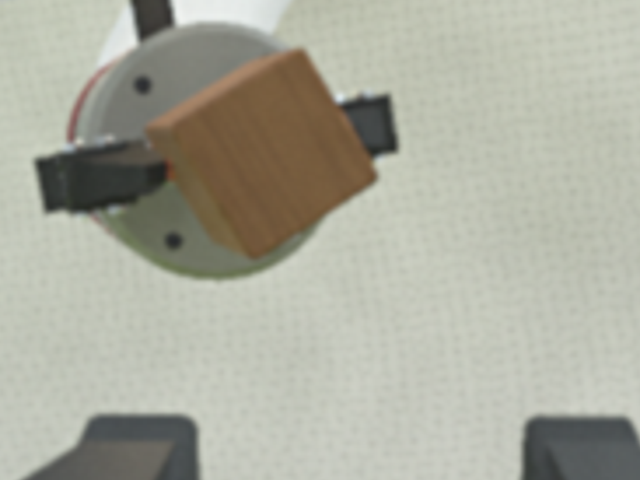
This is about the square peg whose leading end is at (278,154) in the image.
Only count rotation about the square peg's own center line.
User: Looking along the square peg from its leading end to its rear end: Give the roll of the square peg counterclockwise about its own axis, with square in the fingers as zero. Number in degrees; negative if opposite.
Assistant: 21.2
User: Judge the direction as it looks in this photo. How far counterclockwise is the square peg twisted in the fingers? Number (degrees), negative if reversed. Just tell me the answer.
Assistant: 21.2
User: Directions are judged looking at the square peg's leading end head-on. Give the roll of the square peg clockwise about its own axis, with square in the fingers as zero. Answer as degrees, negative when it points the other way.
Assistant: -21.2
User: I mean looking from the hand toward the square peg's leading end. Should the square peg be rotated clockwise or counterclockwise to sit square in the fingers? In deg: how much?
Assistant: Counterclockwise, 21.2°
